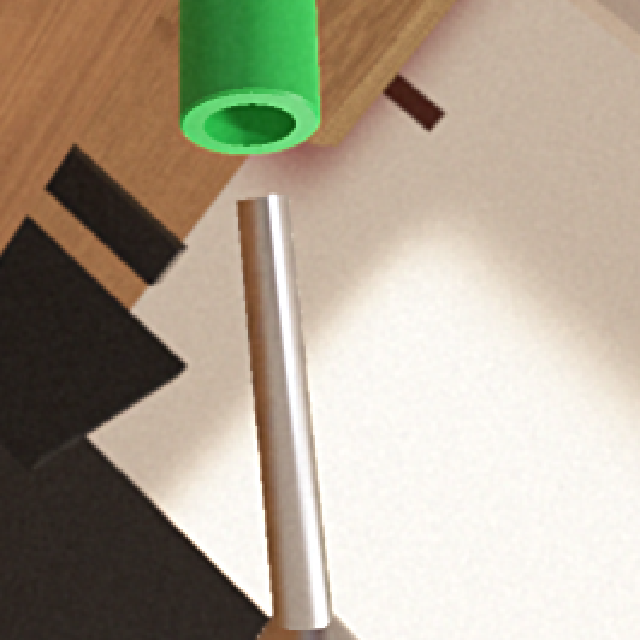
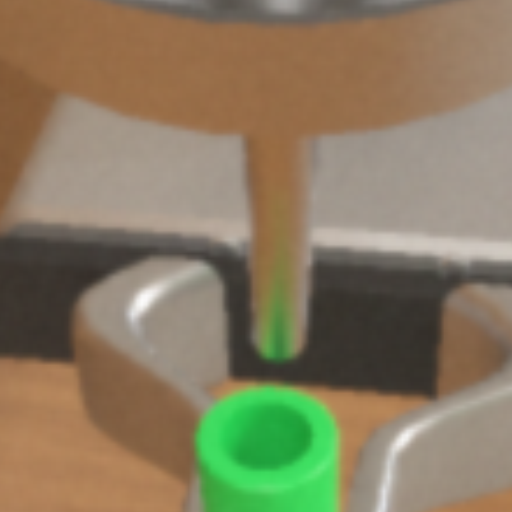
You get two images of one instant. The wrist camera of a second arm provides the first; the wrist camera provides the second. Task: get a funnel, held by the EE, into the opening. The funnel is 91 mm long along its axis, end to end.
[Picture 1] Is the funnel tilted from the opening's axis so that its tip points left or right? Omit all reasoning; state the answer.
left
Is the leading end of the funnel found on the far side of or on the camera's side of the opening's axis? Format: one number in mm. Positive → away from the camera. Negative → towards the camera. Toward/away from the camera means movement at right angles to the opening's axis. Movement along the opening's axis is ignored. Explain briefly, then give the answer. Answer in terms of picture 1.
Picture 1: tip at (262, 197), opening at (249, 126)
Picture 2: tip at (279, 336), opening at (266, 435)
Let g be the gap along the axis, d the offset away from picture 1's camera, and s the offset to the right in picture 1
s ≈ 1.2 mm
In picture 1 it looks 7.5 mm out along the axis: 0.9 g + 0.44 d = 7.5
In picture 2 it looks 10.8 mm out along the axis: 0.68 g - 0.72 d - 0.13 s = 10.8
Solving: g = 10.8 mm, d = -5.0 mm
=> -5.0
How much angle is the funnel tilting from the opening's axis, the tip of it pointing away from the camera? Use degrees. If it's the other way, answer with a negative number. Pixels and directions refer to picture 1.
-20
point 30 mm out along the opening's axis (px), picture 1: (255, 381)
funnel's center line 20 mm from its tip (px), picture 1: (280, 379)
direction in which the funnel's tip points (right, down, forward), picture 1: [-0.11, -0.99, -0.13]
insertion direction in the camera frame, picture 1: [-0.01, -0.98, 0.21]
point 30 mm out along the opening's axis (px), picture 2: (255, 229)
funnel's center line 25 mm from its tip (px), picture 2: (280, 219)
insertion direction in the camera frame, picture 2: [0.05, 0.62, 0.79]
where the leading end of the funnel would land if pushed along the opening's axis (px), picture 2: (282, 405)
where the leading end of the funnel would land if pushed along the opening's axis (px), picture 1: (260, 105)
